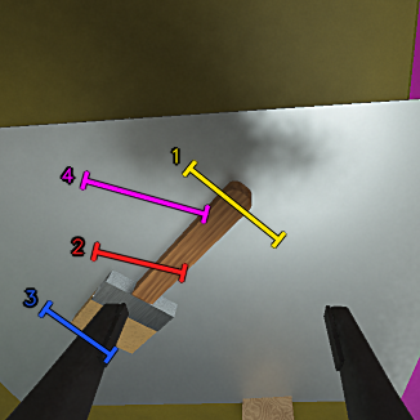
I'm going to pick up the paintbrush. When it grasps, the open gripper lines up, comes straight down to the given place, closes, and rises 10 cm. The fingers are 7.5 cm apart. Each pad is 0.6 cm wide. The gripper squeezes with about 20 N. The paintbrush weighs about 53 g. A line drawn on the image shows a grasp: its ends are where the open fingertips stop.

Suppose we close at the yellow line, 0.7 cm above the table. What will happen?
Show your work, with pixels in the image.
Open fingertips: (189, 168) and (278, 239)
Way in: clear.
The fingers overlap it by 0.5 cm from their tips.
Width at the pads: 1.7 cm
Once gripped, the pads press on it head-on.
Weight: about 53 g
Center of mass: (144, 293), 11.0 cm horizontally from the middle of where it's gripped
The pads can hold that.
Answer: It's held firmly, and lifts cleanly.
